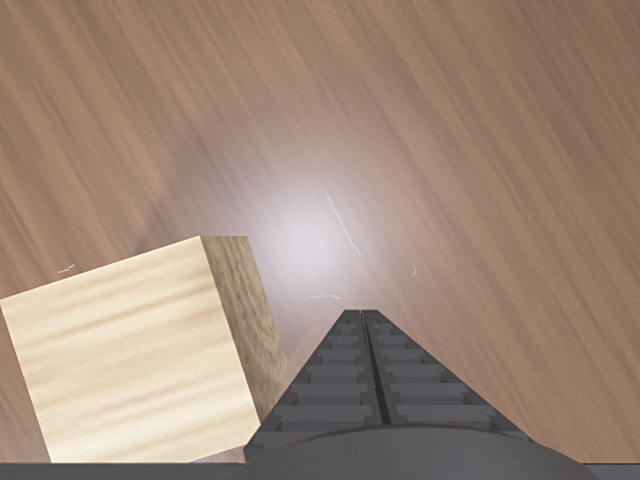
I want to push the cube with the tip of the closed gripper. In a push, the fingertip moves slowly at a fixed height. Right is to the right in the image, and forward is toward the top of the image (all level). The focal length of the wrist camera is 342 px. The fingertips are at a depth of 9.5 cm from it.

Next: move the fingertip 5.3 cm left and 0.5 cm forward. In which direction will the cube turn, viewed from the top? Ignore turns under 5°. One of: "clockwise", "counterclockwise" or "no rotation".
counterclockwise

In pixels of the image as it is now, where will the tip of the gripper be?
[170, 298]
